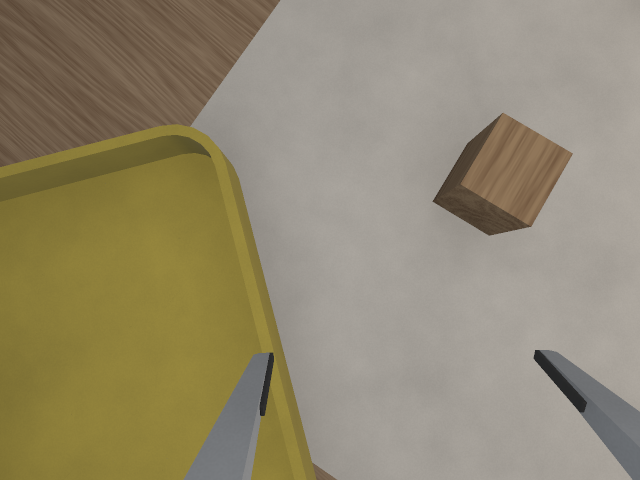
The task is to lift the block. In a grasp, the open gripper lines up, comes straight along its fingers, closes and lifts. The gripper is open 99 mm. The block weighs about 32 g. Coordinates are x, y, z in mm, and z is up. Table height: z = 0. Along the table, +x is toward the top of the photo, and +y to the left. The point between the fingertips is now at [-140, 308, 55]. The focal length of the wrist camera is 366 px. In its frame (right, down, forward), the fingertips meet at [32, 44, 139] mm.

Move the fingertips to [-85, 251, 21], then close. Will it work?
No
